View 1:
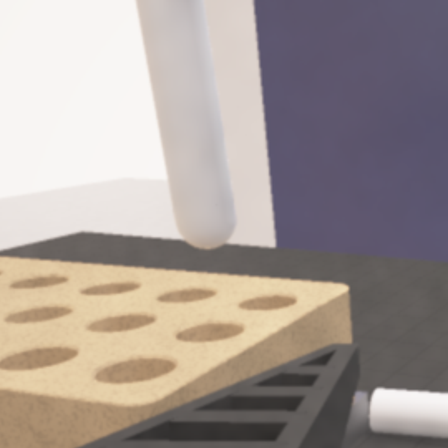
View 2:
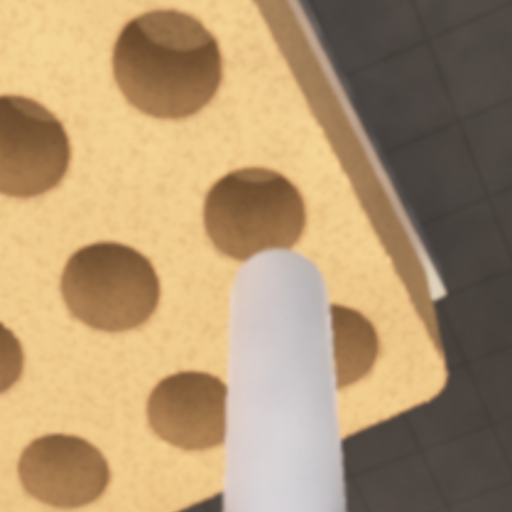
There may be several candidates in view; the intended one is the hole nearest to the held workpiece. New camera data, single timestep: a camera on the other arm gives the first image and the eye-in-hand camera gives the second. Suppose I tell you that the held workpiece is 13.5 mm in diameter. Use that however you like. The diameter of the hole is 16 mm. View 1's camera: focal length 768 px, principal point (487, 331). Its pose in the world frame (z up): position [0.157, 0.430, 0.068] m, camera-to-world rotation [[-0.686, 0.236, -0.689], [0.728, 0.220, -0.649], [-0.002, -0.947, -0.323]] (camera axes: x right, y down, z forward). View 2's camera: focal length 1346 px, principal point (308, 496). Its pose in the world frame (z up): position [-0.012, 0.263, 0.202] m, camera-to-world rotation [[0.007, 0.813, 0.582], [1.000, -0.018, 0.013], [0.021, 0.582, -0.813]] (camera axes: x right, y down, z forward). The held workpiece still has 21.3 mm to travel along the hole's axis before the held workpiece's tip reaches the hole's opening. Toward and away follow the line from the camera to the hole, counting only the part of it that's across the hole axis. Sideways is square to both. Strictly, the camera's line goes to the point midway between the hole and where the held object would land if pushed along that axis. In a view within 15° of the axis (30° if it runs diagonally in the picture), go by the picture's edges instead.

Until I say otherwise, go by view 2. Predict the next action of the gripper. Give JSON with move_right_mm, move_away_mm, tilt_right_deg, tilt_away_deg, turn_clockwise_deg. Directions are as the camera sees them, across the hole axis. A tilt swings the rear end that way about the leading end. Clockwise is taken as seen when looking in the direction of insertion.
{"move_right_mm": -3.7, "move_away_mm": 1.0, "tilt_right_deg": -1, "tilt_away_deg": -3, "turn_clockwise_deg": 0}
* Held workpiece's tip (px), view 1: (210, 247)
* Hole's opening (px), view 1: (209, 330)
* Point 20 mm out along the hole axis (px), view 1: (200, 250)
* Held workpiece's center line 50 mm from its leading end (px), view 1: (172, 16)
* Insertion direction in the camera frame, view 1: [0.00, 0.95, 0.32]
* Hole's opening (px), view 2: (254, 217)
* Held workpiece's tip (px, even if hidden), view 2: (278, 274)
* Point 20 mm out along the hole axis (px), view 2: (252, 276)
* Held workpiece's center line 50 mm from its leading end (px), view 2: (284, 495)
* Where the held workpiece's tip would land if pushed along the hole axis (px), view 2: (278, 212)
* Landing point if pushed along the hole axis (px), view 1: (220, 333)
